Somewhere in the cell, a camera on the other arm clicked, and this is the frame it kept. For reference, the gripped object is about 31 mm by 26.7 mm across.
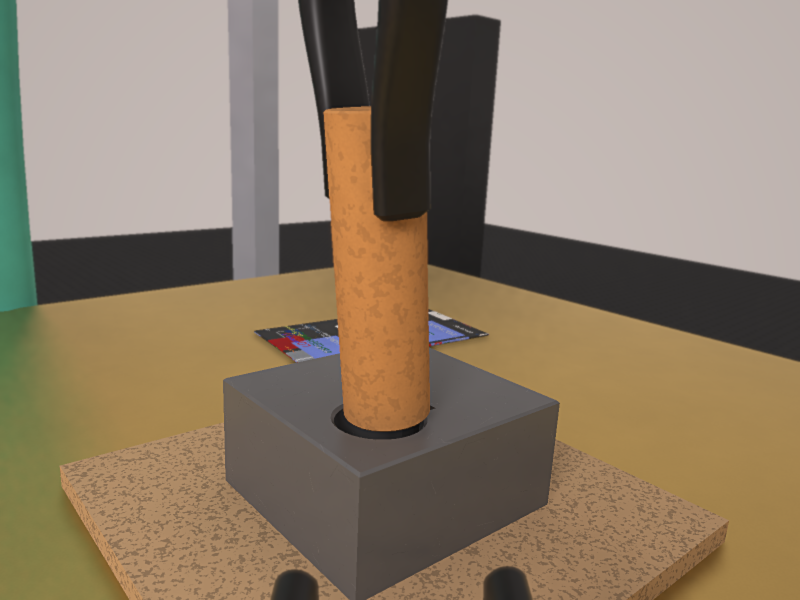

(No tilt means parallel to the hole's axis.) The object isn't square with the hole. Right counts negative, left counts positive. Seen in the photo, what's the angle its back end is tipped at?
4.5°
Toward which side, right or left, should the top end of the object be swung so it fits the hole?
right
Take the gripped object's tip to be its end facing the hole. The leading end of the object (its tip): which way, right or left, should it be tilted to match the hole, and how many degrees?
Left, 4.5°
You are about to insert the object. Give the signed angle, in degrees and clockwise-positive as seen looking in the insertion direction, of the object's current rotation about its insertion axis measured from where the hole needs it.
-12.7°
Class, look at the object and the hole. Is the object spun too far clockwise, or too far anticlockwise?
anticlockwise
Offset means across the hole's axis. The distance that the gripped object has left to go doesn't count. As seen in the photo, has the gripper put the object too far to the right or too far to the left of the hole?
It has put it too far to the right.
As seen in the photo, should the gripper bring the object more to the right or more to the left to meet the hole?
It should bring it more to the left.
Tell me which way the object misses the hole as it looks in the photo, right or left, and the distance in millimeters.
Right, 2.3 millimeters
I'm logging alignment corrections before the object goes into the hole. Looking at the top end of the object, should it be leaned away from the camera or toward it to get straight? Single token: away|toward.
away
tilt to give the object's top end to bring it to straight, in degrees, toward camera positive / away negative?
-4.1°
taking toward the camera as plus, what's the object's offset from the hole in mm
-1.2 mm
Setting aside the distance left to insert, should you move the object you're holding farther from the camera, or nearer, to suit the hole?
Nearer
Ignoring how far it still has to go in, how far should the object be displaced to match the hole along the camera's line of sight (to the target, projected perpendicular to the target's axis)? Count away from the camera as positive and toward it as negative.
-1.2 mm
